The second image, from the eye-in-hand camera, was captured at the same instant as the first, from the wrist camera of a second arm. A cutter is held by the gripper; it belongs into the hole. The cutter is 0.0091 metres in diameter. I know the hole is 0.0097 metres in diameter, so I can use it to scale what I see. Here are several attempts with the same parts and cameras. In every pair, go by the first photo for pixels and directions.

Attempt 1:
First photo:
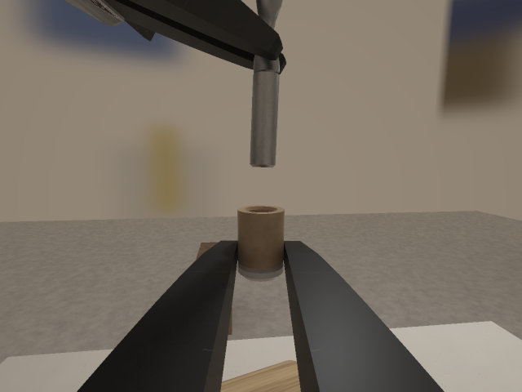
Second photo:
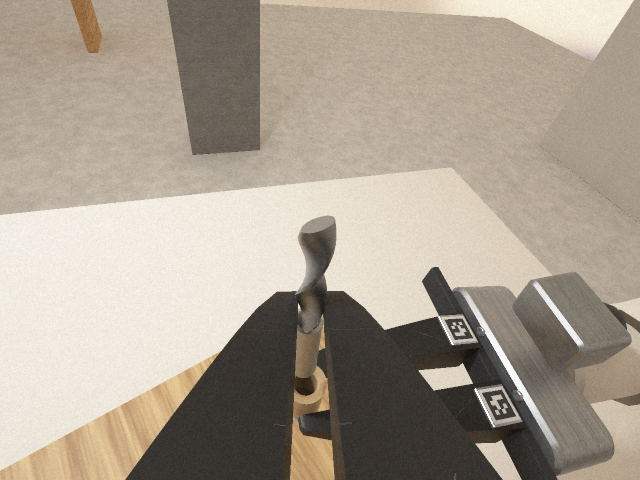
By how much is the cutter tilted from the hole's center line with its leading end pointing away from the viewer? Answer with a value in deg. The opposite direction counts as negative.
-2
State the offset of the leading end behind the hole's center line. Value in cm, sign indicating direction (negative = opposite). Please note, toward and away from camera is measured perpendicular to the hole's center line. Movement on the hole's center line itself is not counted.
0.2
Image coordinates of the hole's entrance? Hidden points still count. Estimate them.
(261, 209)

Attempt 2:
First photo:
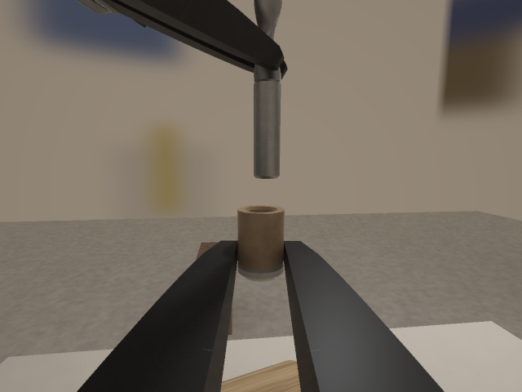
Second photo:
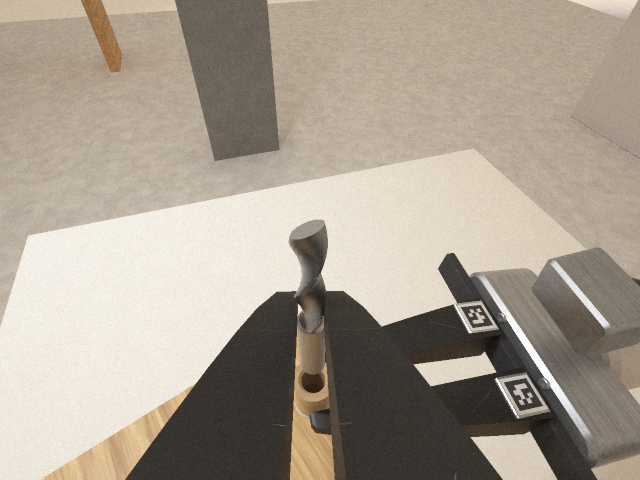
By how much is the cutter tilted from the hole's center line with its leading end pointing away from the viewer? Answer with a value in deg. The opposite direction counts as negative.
-1
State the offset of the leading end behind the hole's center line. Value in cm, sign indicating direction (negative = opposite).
0.0
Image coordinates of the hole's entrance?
(261, 209)

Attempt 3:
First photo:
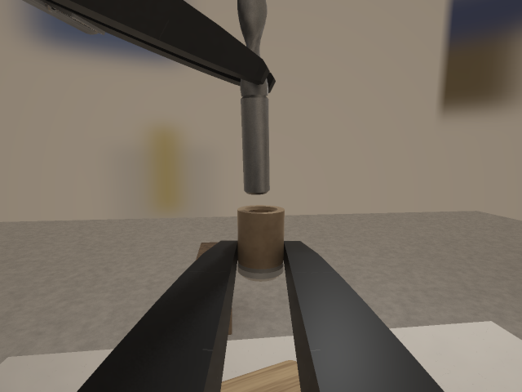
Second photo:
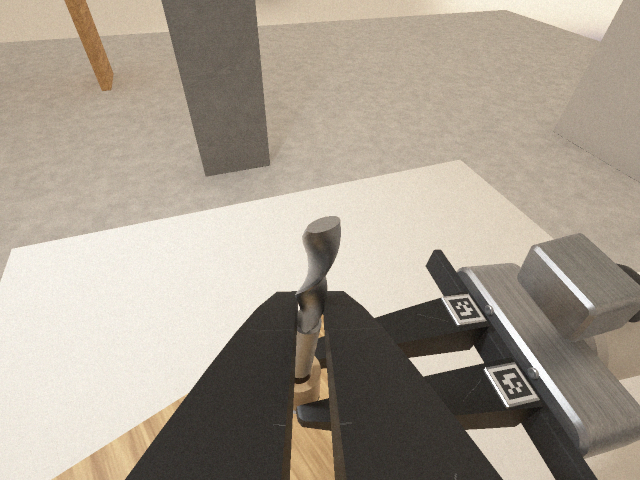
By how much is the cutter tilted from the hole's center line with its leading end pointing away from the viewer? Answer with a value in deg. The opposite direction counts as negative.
5
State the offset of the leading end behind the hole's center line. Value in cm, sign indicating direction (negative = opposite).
0.0
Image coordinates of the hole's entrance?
(261, 209)

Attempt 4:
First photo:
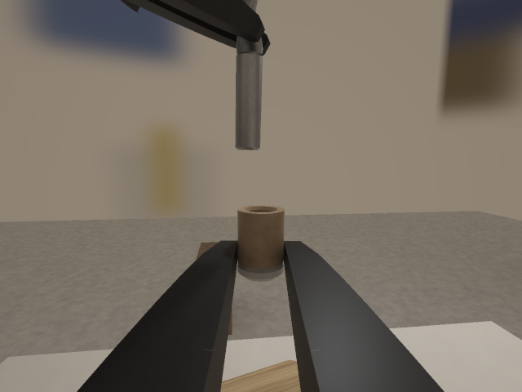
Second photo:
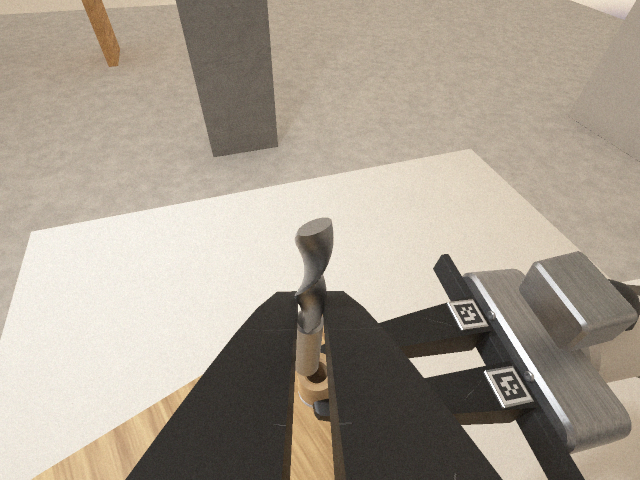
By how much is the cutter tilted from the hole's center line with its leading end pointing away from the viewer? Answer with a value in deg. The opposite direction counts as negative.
2
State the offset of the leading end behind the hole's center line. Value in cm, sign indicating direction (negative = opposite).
0.5
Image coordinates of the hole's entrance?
(261, 209)

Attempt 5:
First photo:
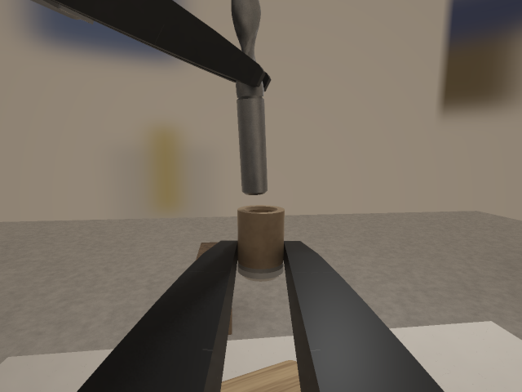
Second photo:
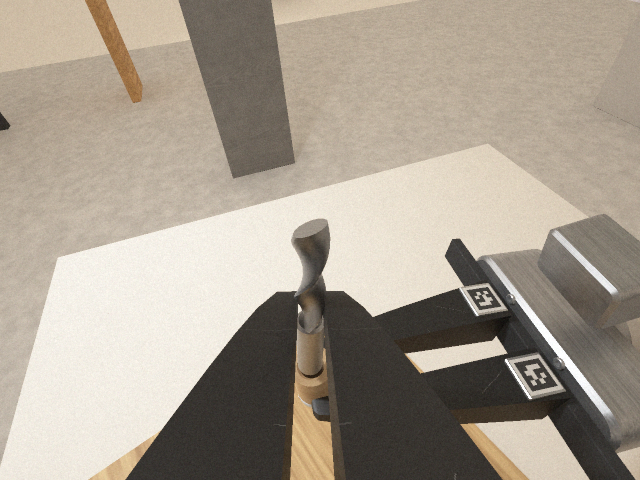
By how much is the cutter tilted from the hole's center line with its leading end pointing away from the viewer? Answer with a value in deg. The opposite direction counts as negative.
5
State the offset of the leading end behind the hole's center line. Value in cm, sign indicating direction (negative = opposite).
0.1
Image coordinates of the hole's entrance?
(261, 209)
